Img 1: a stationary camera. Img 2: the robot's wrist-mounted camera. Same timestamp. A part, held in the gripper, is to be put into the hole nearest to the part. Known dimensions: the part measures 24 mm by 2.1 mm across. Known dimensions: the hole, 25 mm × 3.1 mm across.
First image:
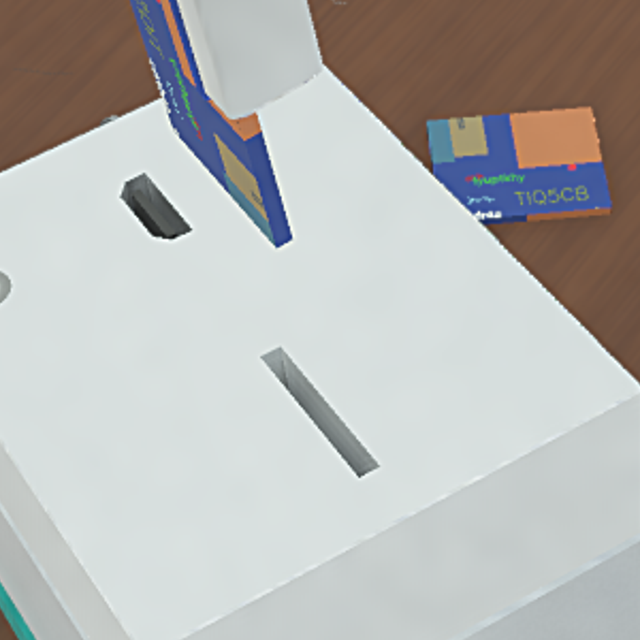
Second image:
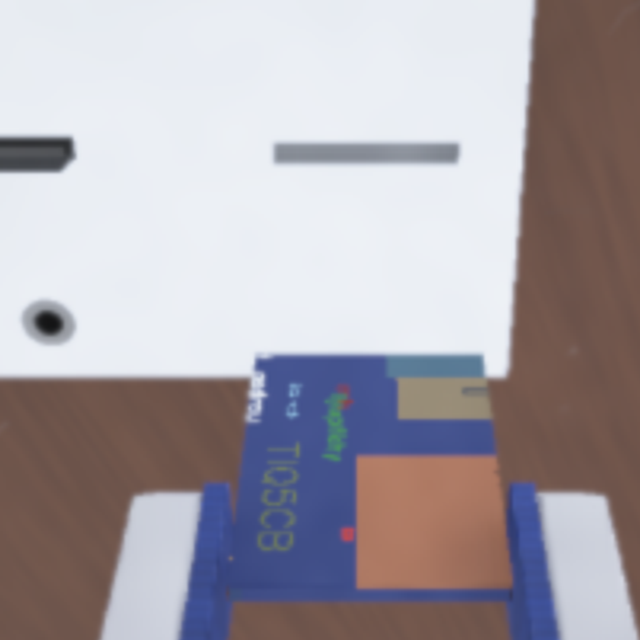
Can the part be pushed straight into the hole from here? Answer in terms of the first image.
No. Tilt the part's rear end 4.4° to the right, pivoting on its leading end. Move the part 5 mm to the right and 2 mm further from the camera. Then slide it straight in.

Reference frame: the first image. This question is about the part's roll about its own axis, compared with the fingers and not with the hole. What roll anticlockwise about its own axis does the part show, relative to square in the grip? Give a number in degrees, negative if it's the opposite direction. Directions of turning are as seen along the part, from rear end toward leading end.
0.0
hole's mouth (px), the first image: (318, 410)
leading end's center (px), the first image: (231, 184)
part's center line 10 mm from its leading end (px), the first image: (210, 117)
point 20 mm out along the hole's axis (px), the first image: (298, 298)
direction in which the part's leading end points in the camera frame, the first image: [0.20, 0.60, 0.78]
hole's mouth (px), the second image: (365, 153)
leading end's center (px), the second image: (369, 359)
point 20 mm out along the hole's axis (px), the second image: (366, 221)
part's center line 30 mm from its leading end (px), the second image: (369, 576)
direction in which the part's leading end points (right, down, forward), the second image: [0.00, -0.59, 0.81]
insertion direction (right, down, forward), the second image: [0.00, -0.52, 0.86]
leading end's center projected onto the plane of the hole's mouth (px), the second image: (368, 192)
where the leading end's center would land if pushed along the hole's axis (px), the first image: (281, 431)

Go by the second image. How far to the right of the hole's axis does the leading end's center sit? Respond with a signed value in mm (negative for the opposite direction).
0
